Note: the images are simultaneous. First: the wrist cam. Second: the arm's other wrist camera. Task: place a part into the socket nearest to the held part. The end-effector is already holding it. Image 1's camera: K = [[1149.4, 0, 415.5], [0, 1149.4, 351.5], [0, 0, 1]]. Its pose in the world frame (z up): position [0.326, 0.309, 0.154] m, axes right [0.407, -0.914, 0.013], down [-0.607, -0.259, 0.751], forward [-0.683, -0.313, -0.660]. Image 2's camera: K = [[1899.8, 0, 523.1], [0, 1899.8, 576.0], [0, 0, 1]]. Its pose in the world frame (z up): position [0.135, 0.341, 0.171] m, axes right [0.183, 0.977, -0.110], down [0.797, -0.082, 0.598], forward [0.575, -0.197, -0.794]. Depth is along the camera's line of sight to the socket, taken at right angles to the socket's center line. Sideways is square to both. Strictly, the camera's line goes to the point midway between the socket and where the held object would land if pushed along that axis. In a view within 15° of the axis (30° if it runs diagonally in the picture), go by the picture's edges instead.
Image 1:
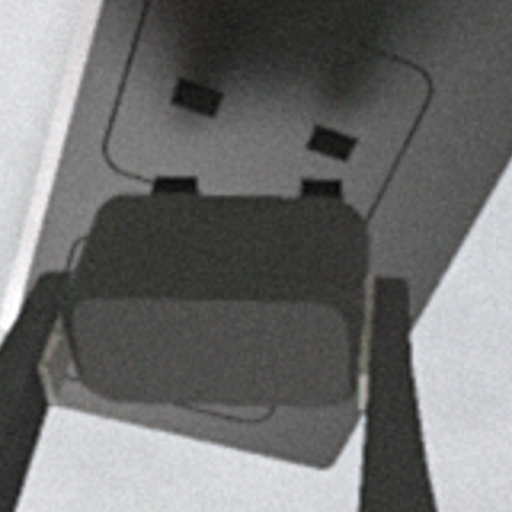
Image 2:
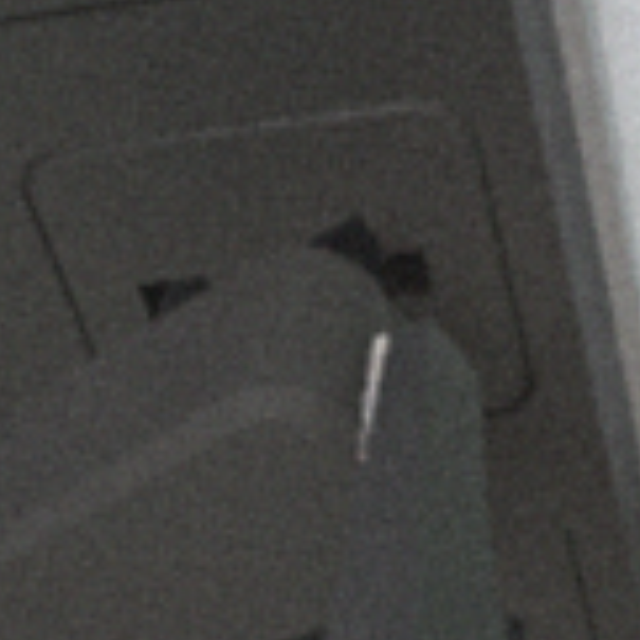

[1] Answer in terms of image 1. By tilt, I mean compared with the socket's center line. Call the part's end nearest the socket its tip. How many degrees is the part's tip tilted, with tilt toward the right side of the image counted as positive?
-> 4.3°
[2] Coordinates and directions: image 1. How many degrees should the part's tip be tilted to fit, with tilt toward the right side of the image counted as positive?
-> -4.3°
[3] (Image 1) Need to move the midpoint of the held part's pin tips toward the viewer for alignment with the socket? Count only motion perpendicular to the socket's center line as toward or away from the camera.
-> yes
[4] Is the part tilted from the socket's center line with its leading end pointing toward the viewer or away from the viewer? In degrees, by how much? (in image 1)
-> 1.0 degrees away
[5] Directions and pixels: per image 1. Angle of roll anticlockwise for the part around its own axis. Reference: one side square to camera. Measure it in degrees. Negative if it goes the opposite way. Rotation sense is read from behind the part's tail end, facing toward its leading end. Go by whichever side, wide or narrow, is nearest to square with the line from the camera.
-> +15.0
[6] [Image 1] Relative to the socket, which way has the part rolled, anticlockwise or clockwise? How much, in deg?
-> 23.0 degrees anticlockwise
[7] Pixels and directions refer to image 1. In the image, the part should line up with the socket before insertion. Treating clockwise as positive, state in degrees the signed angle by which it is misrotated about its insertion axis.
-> -23.0°
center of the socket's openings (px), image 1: [265, 121]
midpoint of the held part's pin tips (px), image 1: [250, 186]
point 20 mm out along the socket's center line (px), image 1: [260, 196]
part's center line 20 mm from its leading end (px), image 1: [233, 266]
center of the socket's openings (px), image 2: [284, 288]
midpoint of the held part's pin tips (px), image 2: [249, 300]
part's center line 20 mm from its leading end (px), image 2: [219, 432]
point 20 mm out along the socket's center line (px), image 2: [244, 413]
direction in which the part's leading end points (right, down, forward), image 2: [0.02, -0.67, 0.75]
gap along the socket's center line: 10 mm
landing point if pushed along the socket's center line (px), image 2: [269, 240]
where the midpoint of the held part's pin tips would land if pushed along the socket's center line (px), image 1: [253, 149]
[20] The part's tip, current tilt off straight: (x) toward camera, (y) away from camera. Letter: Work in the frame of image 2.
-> y
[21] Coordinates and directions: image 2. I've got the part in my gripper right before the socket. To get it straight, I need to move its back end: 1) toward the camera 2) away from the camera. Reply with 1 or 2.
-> 2
